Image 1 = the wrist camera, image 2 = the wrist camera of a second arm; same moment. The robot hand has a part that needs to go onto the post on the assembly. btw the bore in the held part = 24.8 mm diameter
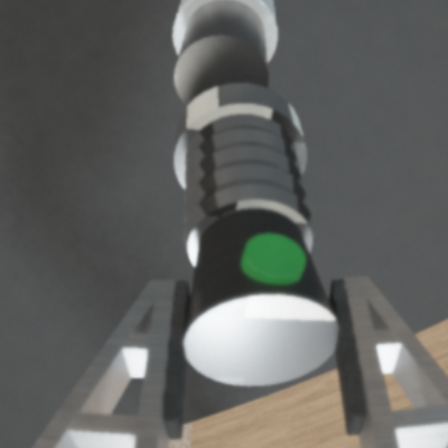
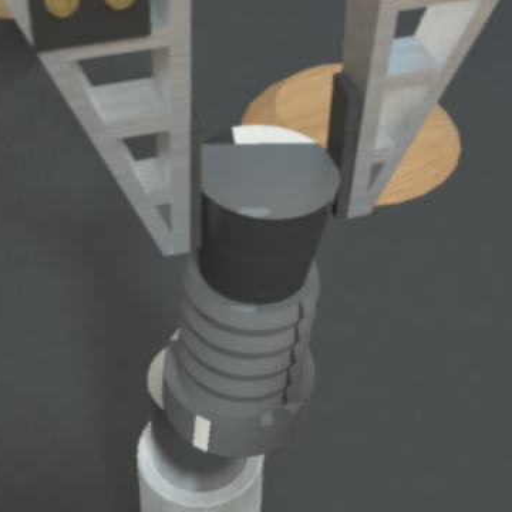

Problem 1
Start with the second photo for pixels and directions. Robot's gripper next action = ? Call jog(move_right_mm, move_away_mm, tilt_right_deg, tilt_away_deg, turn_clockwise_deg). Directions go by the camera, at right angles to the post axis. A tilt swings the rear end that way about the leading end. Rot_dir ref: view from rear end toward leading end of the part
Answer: jog(-8.0, 11.3, -4, -1, 0)
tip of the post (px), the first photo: (221, 79)
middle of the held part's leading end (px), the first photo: (238, 138)
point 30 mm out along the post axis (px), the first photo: (216, 143)
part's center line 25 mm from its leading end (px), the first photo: (245, 200)
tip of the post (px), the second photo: (200, 377)
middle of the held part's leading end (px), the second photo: (235, 395)
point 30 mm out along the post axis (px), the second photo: (199, 288)
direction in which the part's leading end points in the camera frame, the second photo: [-0.09, 0.78, 0.62]
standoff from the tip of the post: 0.8 cm
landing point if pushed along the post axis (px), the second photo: (234, 417)
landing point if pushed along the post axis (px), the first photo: (238, 122)
